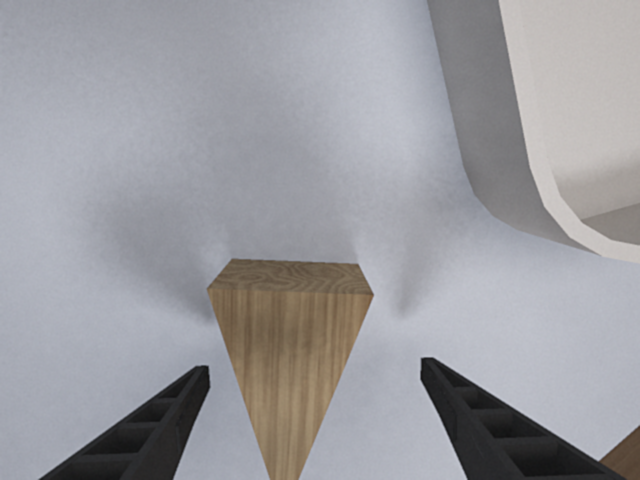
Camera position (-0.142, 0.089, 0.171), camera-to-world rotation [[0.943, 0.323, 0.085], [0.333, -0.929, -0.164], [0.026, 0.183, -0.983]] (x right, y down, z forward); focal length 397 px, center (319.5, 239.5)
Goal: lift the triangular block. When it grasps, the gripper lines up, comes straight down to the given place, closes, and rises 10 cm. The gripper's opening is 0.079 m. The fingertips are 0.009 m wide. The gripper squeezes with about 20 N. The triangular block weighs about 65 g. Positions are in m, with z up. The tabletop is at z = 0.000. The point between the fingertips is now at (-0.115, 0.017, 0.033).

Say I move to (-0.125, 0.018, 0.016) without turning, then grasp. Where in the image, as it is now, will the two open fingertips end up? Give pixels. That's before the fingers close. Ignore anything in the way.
(196, 345) and (386, 339)

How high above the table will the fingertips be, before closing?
0.016 m

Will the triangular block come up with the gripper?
Yes.
